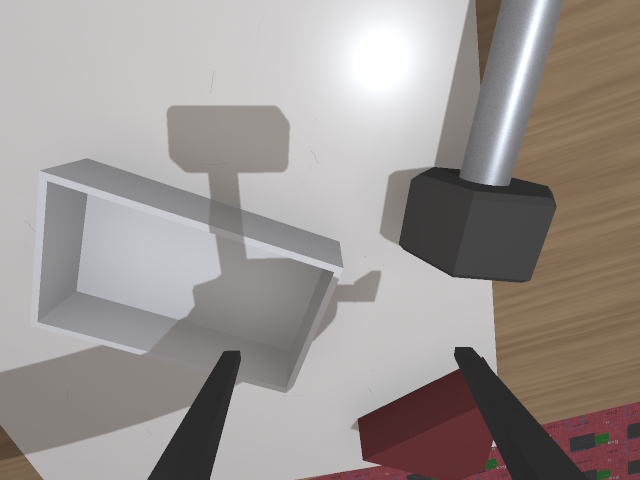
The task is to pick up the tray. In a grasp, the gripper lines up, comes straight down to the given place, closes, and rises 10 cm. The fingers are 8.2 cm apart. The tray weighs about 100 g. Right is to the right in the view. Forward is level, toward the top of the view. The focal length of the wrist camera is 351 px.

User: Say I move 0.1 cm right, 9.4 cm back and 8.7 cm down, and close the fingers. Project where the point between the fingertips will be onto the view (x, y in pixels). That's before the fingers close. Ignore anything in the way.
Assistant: [335, 377]

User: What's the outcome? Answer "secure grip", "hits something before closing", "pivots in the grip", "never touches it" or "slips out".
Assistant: never touches it

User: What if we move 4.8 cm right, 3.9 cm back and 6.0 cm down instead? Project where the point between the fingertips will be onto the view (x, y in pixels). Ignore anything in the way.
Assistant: [420, 337]

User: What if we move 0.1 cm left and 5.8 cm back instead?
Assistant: [340, 458]

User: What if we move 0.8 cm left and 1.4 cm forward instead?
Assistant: [328, 321]

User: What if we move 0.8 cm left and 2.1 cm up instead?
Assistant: [328, 396]

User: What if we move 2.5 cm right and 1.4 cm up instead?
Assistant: [424, 379]

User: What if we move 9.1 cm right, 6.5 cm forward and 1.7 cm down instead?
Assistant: [602, 175]

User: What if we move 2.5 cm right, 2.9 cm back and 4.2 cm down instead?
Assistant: [387, 343]

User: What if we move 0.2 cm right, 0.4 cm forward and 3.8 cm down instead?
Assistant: [345, 292]
